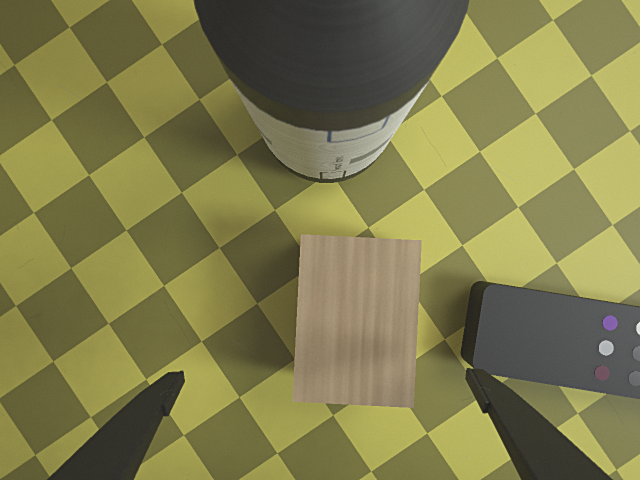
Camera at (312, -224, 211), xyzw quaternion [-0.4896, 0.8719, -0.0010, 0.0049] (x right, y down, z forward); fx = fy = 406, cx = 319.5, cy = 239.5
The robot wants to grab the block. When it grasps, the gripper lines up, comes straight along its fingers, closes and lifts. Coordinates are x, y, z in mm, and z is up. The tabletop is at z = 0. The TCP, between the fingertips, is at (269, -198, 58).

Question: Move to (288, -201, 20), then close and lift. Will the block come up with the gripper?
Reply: Yes

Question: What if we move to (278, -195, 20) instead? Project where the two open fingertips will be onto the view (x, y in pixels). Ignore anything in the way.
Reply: (196, 338) and (421, 336)

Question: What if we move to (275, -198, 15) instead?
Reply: (208, 337) and (428, 334)

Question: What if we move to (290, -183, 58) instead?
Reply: (122, 349) and (402, 346)
